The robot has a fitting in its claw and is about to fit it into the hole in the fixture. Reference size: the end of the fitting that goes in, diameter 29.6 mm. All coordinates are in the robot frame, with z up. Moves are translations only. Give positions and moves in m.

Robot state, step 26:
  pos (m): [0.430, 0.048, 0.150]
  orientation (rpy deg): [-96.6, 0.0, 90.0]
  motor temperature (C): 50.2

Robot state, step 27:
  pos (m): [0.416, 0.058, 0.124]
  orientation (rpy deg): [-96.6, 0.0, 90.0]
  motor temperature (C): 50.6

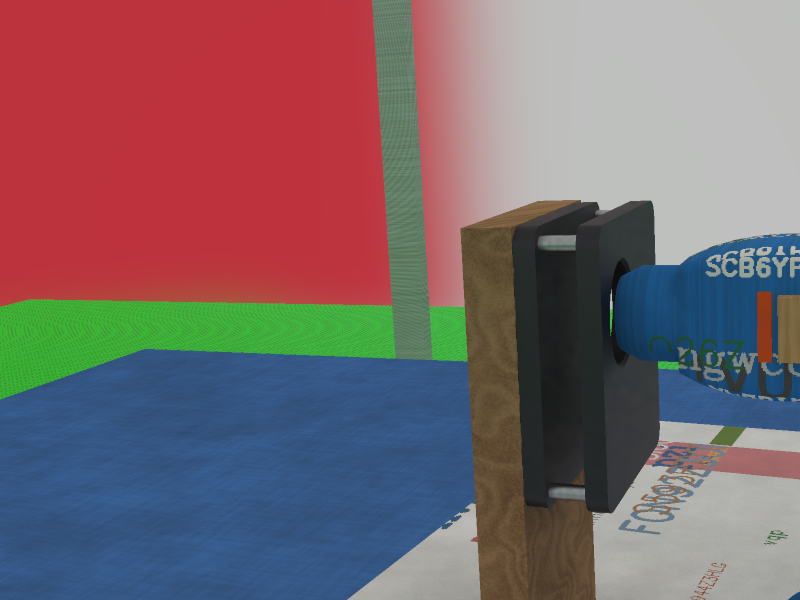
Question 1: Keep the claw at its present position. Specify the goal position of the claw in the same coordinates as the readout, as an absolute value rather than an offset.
[0.416, 0.058, 0.124]

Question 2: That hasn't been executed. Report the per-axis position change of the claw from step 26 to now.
[-0.014, 0.010, -0.026]
